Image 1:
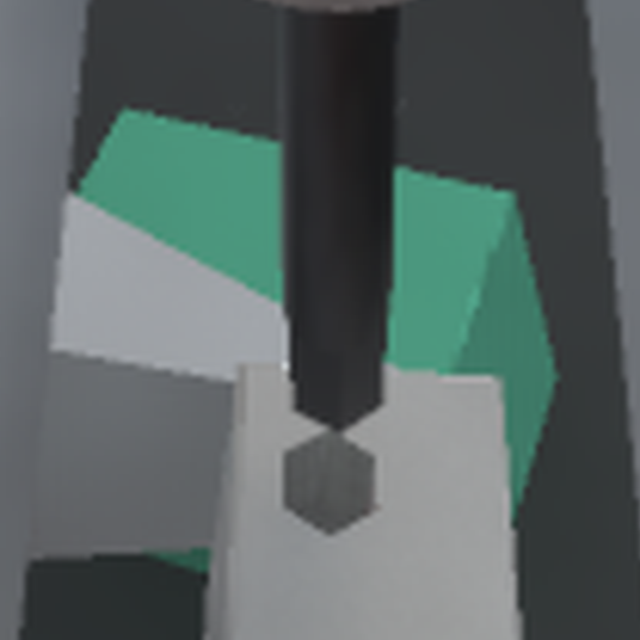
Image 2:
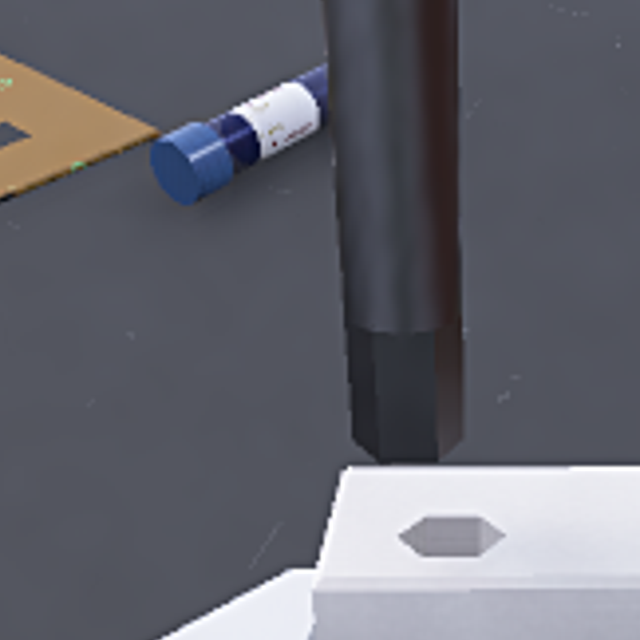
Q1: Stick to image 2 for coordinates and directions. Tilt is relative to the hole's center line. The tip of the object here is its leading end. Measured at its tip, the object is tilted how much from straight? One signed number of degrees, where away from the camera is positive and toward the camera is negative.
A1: +6°

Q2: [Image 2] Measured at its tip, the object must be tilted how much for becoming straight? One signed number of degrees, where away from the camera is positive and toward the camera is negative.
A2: -6°

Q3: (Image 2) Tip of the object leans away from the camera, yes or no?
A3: Yes

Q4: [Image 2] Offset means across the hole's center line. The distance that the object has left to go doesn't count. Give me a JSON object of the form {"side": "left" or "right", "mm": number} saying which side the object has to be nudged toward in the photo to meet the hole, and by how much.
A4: {"side": "right", "mm": 2.8}

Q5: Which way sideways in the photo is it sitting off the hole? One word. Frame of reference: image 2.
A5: left

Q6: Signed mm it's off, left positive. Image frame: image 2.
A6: 2.8 mm
